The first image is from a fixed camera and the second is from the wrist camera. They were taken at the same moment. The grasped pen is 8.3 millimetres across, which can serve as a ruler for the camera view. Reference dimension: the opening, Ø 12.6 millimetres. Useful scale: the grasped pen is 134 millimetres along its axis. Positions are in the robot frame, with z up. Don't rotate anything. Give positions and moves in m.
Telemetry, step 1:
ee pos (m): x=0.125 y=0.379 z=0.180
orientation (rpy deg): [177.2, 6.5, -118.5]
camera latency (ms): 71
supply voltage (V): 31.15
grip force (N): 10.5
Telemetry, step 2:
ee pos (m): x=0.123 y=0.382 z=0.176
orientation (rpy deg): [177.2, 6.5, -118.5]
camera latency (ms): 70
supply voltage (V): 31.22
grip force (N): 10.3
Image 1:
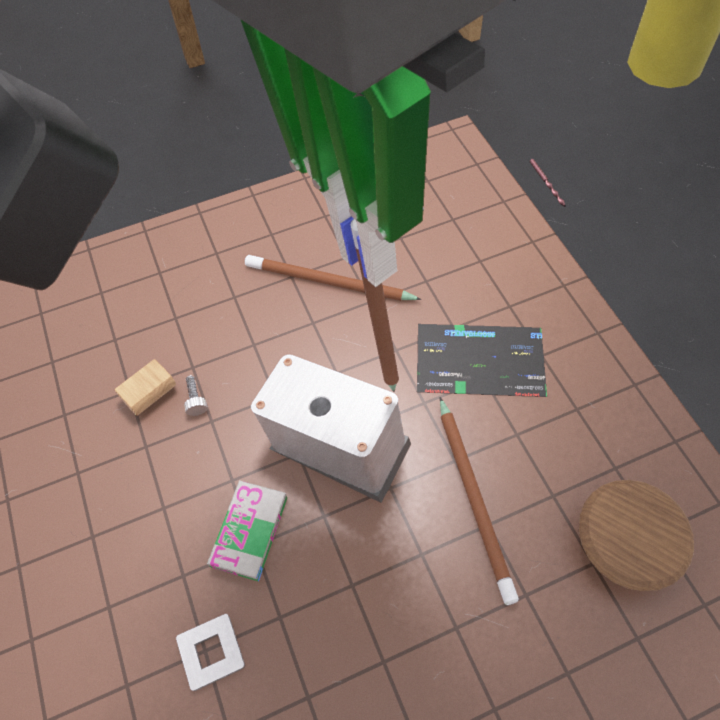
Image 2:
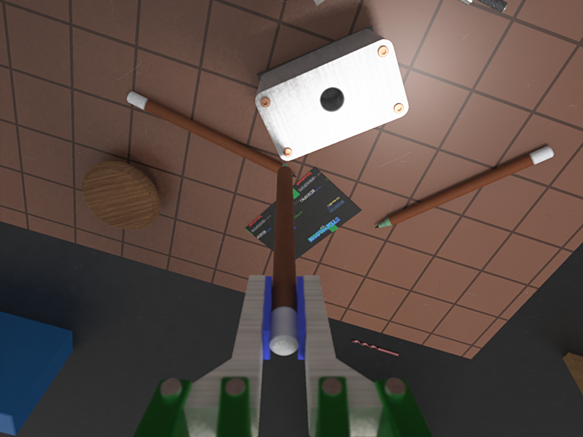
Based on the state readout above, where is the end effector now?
x=0.123 y=0.382 z=0.176
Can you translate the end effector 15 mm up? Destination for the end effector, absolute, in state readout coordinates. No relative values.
x=0.123 y=0.382 z=0.191
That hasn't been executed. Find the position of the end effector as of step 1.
x=0.125 y=0.379 z=0.180
